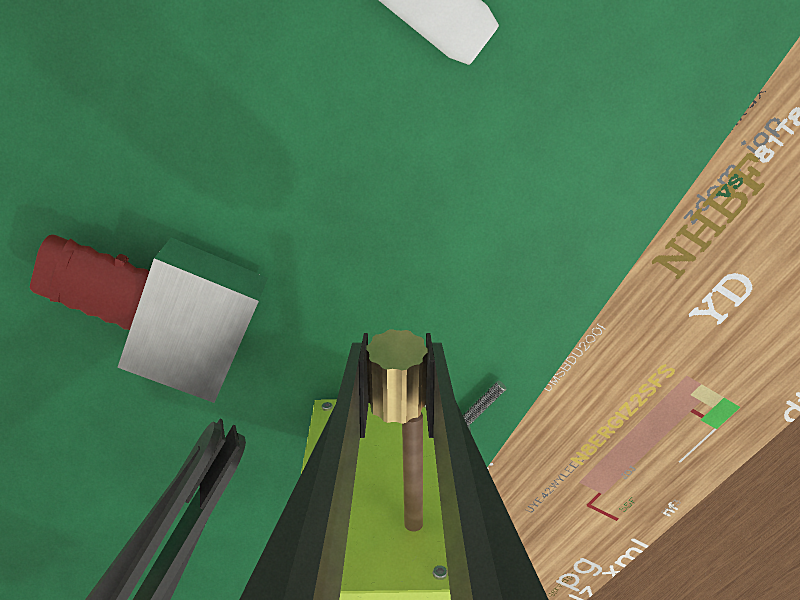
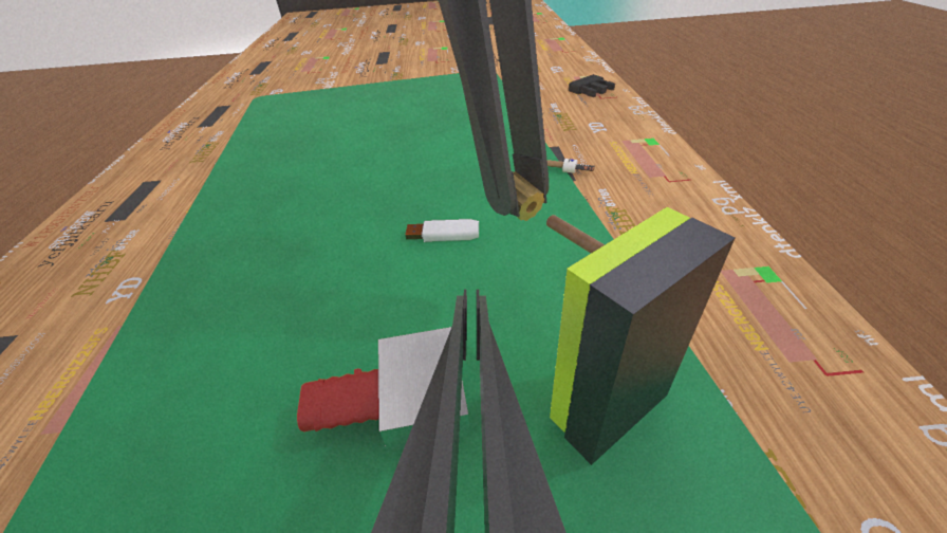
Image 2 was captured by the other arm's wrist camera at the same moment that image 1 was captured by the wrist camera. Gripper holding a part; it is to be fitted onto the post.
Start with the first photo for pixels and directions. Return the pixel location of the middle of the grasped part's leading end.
[397, 401]
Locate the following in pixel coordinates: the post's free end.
[412, 413]
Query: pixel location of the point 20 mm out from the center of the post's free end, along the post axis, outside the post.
[411, 351]
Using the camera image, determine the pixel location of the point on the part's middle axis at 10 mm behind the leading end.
[397, 374]
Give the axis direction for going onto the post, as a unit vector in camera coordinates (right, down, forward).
[0.02, 0.88, 0.47]
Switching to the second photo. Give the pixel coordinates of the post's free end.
[549, 220]
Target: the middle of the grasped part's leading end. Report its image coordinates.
[531, 207]
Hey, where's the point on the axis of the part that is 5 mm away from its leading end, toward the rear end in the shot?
[524, 200]
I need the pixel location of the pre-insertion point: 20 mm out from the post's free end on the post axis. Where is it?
[519, 201]
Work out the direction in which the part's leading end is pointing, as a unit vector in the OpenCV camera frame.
[0.59, 0.63, -0.51]
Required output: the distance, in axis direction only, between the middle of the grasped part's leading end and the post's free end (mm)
7.6
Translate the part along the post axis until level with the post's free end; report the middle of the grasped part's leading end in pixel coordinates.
[543, 214]
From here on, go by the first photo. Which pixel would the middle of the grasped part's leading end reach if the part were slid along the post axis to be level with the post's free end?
[397, 424]
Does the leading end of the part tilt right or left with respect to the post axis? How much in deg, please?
1° left
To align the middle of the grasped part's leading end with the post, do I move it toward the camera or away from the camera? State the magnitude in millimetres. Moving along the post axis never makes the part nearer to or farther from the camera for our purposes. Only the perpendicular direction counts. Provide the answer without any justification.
4.8 mm away
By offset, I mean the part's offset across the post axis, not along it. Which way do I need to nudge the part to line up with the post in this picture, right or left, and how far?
Right, 4.0 mm
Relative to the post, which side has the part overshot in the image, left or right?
Left
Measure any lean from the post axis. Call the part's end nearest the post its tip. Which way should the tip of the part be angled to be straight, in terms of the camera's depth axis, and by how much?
Toward the camera, 10°
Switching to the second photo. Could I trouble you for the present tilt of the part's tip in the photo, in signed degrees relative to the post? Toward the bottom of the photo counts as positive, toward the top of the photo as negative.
+8°
